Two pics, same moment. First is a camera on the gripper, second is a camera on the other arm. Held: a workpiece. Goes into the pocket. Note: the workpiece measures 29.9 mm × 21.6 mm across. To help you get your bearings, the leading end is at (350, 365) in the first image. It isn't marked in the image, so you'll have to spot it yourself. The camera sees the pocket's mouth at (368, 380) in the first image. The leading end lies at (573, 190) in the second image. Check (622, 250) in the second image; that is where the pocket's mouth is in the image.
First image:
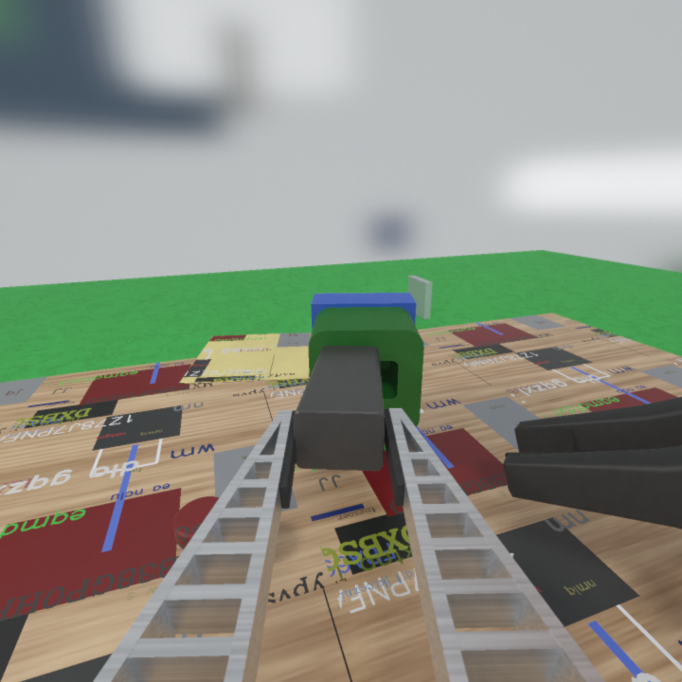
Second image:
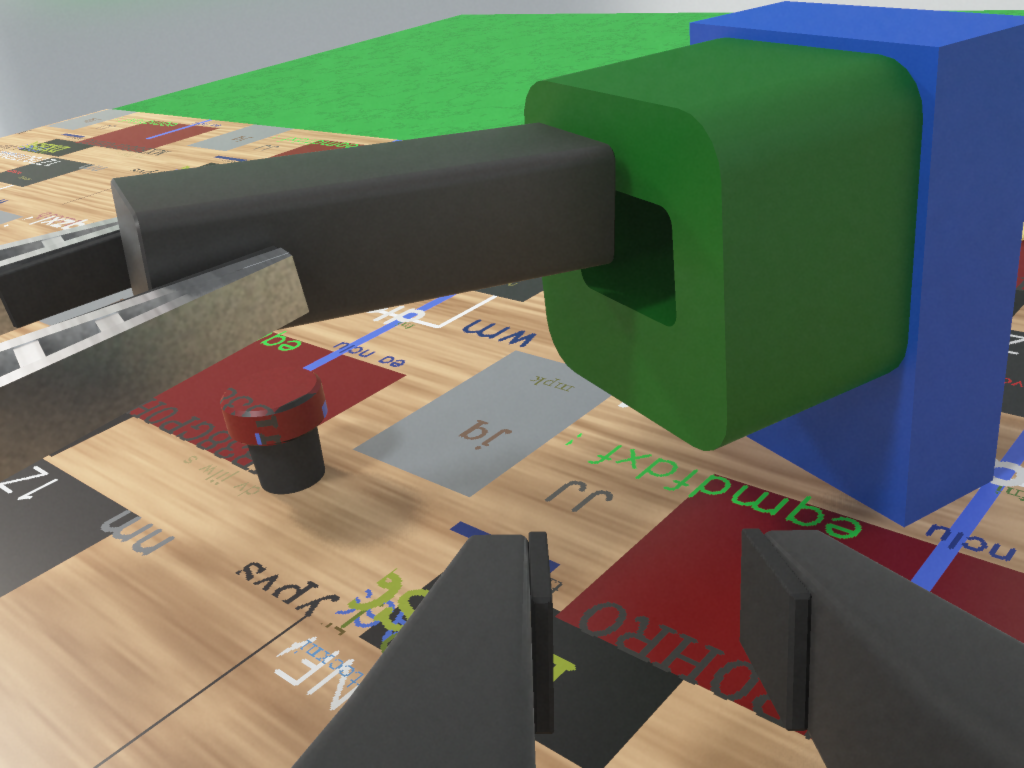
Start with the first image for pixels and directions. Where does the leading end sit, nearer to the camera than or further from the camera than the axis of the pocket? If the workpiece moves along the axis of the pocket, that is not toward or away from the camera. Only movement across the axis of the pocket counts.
Nearer

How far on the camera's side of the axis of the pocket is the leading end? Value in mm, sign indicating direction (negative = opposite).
+11

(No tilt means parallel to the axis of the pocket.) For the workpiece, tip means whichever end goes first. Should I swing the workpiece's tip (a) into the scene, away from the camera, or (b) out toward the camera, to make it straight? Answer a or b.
b
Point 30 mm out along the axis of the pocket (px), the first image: (371, 408)
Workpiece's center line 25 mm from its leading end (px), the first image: (347, 382)
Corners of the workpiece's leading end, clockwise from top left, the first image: (322, 346), (378, 346), (377, 384), (322, 383)
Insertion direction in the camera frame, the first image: [0.02, -0.35, 0.94]
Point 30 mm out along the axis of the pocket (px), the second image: (481, 296)
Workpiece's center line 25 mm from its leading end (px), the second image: (451, 210)
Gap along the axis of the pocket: 3 mm
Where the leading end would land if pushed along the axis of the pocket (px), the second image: (587, 186)
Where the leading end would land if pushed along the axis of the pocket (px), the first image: (350, 363)
